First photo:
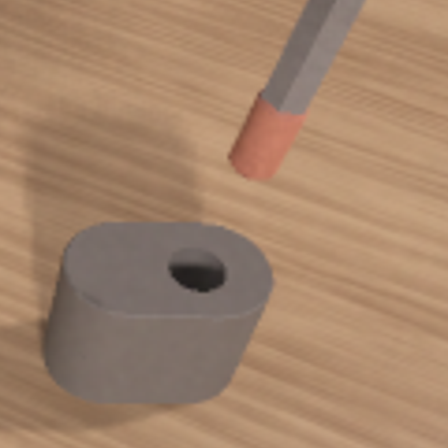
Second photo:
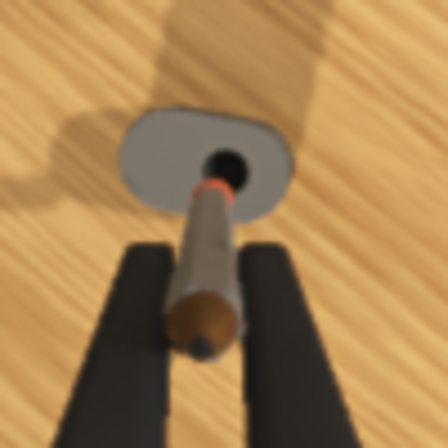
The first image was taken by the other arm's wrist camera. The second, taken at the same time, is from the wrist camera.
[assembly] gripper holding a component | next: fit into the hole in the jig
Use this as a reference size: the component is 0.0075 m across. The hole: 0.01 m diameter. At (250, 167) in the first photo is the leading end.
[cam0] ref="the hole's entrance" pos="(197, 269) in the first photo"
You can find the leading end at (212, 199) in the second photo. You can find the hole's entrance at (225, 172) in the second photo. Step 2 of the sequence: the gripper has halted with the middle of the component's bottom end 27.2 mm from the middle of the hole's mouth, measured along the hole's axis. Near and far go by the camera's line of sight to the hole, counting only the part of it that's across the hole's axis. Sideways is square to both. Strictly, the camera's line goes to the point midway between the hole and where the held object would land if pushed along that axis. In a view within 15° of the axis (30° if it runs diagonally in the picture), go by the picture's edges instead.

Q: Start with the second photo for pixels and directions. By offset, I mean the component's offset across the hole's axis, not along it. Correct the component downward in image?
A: No

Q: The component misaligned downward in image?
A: Yes

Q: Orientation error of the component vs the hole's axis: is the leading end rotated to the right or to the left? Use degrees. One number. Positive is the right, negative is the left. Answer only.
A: -6

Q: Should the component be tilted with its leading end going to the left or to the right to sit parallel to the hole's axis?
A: right

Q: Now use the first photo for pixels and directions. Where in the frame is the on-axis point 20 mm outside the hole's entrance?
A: (228, 186)

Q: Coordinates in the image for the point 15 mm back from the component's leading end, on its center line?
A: (290, 90)

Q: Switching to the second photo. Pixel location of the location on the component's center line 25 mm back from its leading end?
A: (211, 213)

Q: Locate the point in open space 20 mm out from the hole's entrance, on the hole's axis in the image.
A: (215, 180)

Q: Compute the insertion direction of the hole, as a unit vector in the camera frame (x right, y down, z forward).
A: [0.10, 0.14, 0.99]

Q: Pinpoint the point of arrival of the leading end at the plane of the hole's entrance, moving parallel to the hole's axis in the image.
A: (226, 187)

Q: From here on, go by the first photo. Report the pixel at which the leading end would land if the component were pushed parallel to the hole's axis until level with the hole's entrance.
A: (205, 282)

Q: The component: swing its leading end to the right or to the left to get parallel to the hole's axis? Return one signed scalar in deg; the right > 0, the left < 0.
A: 5

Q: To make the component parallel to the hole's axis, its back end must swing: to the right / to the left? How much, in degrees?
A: left, 5°
